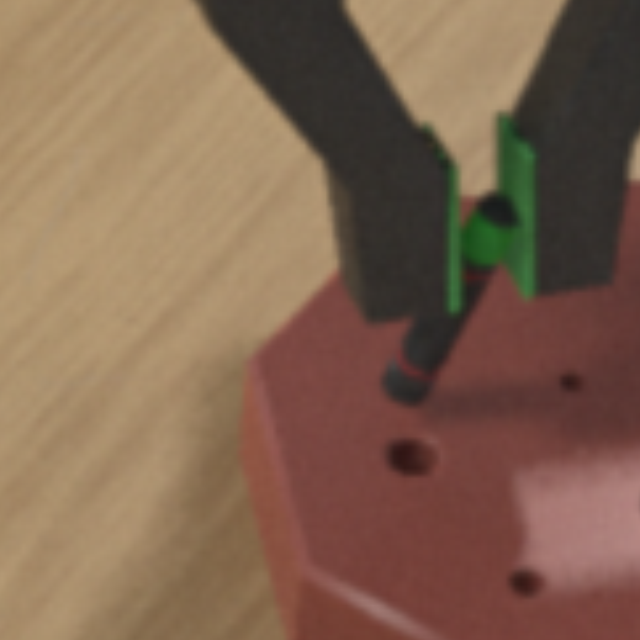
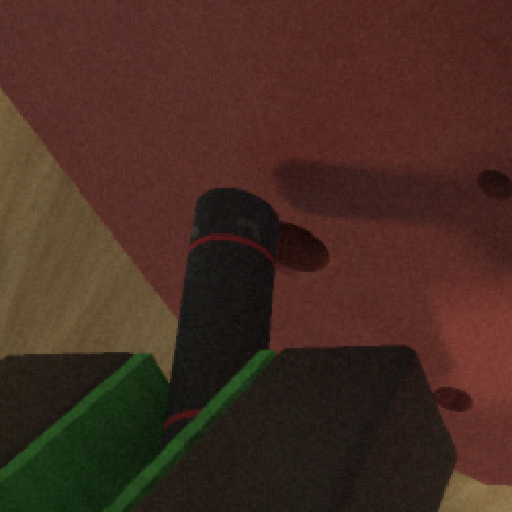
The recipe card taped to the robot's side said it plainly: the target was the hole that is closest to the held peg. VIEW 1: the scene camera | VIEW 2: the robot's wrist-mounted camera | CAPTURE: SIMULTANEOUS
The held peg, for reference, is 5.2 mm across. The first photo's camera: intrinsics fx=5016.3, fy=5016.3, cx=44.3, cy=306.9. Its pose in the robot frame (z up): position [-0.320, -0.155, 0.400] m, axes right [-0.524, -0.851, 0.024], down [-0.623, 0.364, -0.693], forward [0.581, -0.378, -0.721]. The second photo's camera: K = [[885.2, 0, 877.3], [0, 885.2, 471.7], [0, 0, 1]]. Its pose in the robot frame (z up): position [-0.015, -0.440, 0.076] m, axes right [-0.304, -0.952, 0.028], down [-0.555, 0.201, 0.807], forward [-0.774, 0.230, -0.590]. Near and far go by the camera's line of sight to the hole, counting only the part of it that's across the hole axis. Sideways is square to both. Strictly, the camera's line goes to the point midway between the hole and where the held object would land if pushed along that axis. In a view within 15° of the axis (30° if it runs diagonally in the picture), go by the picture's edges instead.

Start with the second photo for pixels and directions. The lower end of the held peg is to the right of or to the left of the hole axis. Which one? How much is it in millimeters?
Left, 4.2 mm
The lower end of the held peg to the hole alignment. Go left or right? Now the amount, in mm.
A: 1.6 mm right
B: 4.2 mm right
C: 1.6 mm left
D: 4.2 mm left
B
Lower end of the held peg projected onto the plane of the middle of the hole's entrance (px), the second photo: [255, 186]
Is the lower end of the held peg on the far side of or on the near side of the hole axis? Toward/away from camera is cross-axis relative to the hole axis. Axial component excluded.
Near side
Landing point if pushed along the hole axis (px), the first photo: [401, 410]
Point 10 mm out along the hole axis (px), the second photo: [244, 335]
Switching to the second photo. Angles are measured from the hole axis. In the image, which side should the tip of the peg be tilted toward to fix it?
Right
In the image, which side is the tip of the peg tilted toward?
Left
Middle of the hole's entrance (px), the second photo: [291, 251]
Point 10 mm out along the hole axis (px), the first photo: [421, 389]
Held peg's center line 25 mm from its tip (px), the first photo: [488, 232]
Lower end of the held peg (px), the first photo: [404, 387]
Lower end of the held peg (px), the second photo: [238, 215]
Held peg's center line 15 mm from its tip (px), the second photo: [221, 368]
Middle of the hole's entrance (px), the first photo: [413, 455]
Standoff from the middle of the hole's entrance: 3.5 mm
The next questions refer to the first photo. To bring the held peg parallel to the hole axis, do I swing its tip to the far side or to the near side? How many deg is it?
0°
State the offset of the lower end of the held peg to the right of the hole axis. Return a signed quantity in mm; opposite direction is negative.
-1.8
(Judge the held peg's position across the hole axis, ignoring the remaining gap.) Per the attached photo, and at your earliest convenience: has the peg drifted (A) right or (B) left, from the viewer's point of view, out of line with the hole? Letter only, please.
B
